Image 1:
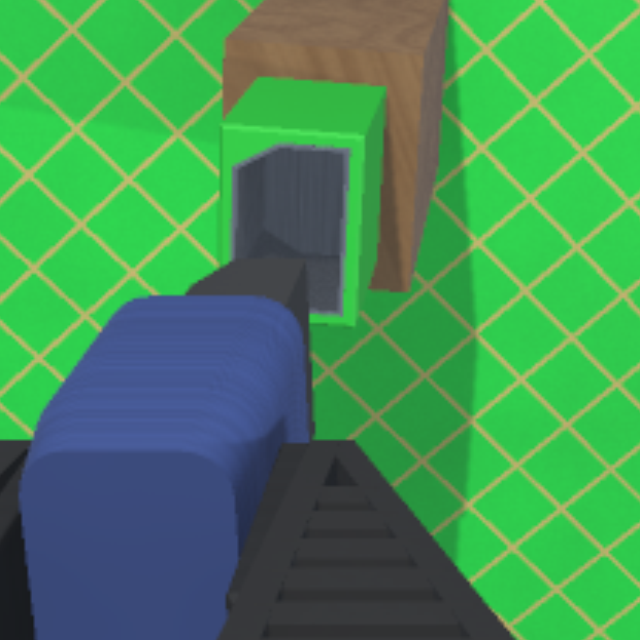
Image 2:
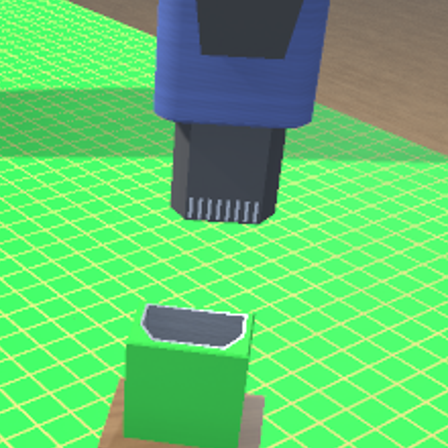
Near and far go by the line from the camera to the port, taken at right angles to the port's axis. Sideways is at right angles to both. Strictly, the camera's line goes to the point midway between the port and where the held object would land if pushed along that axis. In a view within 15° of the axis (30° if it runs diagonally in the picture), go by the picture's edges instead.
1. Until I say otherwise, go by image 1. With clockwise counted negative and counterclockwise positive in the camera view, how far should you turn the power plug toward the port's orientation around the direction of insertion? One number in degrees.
-5°
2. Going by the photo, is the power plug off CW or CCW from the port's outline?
It's off 5° CCW.
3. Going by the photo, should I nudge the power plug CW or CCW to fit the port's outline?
Nudge it 5° CW.
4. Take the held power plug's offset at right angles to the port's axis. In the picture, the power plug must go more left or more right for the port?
More left
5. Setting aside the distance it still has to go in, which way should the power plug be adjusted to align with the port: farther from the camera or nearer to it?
Nearer
